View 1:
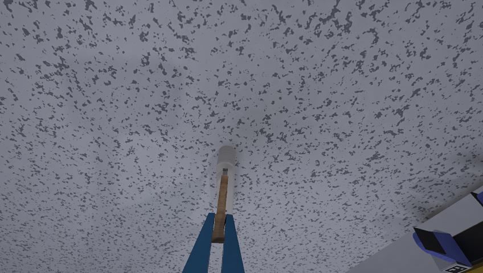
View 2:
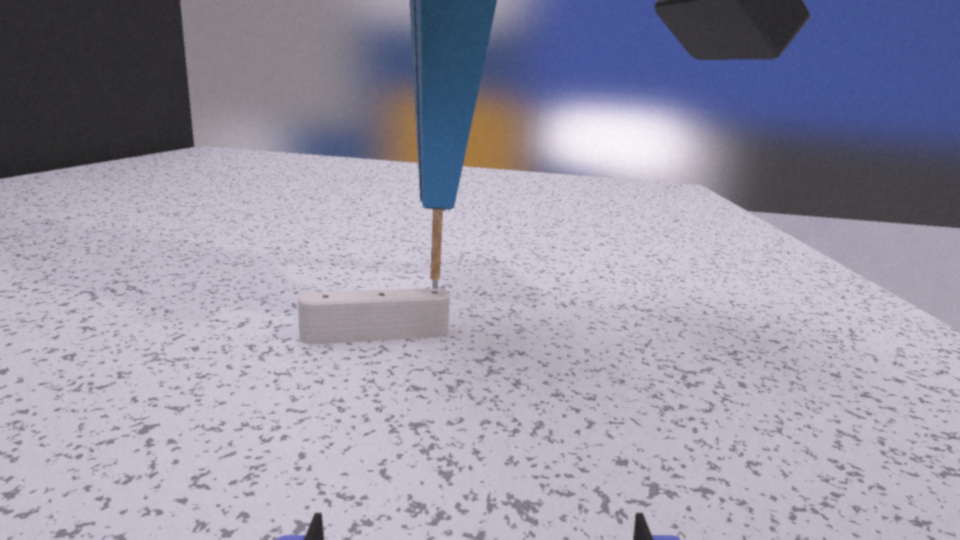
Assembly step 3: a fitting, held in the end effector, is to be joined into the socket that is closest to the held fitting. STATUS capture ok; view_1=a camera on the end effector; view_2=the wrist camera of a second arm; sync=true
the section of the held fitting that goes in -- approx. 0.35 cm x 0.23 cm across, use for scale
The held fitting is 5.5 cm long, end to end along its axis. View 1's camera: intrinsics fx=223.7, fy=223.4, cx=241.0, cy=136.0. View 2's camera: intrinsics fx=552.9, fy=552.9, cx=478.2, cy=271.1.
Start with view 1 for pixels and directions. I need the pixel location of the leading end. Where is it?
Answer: (225, 172)

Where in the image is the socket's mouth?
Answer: (225, 169)

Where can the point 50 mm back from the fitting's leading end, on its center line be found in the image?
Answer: (218, 232)

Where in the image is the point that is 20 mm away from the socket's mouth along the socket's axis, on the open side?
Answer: (223, 189)

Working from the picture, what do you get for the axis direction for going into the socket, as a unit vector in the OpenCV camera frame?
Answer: [0.02, -0.58, 0.81]

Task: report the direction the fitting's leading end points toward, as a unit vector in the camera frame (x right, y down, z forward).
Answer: [0.02, -0.58, 0.81]

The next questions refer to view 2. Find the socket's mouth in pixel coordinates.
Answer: (434, 292)

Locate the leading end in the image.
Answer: (434, 287)

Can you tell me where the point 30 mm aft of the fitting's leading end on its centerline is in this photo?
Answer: (437, 229)

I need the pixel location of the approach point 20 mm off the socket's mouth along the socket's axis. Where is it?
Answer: (436, 254)

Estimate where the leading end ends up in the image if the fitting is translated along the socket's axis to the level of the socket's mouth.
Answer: (434, 292)

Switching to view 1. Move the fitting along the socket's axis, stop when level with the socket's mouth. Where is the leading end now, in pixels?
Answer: (225, 169)

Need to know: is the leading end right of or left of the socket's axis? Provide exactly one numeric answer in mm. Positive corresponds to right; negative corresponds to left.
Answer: 0.2

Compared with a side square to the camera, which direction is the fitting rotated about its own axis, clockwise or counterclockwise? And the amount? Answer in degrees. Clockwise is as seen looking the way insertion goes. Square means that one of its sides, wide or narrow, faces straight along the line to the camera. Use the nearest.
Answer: Can't tell exactly from this view: somewhere between 41° clockwise and 31° counterclockwise. I'd look again from closer, or from another side.

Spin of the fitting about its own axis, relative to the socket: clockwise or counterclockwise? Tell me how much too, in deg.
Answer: Hard to tell from this view: somewhere between 36° clockwise and 16° counterclockwise. I'd look again from closer, or from another side.

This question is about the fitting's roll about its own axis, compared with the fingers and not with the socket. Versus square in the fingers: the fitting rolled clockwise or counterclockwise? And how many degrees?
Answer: Hard to tell from this view: probably between 19° clockwise and 33° counterclockwise. A closer look or another angle would help.
